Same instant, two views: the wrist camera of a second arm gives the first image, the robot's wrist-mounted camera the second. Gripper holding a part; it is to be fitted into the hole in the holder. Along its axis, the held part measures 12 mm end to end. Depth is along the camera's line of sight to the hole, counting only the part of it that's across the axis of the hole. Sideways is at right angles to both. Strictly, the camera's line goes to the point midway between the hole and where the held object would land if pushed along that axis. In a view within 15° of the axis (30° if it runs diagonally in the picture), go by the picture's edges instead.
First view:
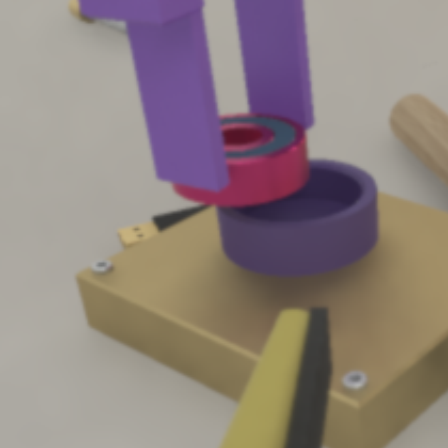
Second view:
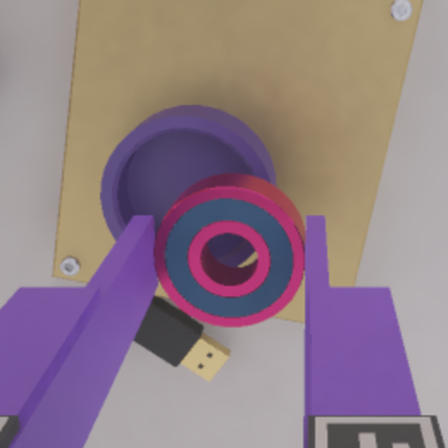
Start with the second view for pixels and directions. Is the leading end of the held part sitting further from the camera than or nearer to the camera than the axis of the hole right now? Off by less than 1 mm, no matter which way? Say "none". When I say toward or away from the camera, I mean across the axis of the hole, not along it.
Further
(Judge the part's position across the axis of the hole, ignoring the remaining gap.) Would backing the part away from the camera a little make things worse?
Yes
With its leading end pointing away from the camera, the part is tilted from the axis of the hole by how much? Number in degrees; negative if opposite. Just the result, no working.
-0.4
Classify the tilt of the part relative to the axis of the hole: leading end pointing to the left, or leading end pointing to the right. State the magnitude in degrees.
Right, 0.9°
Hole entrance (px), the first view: (296,190)
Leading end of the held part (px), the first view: (241,176)
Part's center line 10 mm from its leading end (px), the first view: (236,142)
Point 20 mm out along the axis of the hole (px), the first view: (289,123)
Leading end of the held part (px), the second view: (235,242)
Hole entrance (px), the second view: (186,201)
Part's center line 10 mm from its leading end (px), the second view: (229,257)
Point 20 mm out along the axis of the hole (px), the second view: (172,227)
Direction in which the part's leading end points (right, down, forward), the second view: [0.03, -0.31, 0.95]
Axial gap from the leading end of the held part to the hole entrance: 8.4 mm
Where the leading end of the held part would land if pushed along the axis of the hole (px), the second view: (238,230)
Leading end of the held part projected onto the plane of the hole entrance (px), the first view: (245,204)
